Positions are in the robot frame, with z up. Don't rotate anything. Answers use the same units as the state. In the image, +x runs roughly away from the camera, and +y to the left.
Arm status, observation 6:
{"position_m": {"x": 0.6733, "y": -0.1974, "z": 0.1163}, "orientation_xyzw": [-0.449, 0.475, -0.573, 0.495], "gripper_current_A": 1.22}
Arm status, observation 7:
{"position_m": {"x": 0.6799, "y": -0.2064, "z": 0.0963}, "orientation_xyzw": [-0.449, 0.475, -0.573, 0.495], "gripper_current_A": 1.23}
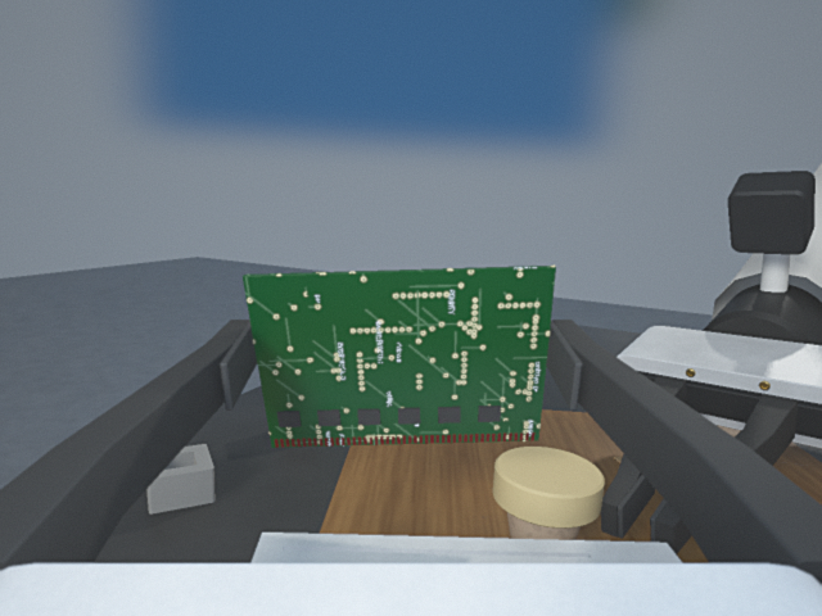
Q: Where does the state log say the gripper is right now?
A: {"x": 0.6799, "y": -0.2064, "z": 0.0963}
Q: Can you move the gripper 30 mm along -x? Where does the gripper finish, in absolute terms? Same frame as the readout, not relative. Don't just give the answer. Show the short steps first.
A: Now at {"x": 0.6799, "y": -0.2064, "z": 0.0963}
Move by {"x": -0.0300, "y": 0.0000, "z": 0.0000}
x: 0.6799 - 0.0300 = 0.6499
y: -0.2064 + 0.0000 = -0.2064
z: 0.0963 + 0.0000 = 0.0963
Final answer: {"x": 0.6499, "y": -0.2064, "z": 0.0963}
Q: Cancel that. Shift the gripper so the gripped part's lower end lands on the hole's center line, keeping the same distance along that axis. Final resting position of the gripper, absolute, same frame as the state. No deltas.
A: {"x": 0.6460, "y": -0.2139, "z": 0.0963}
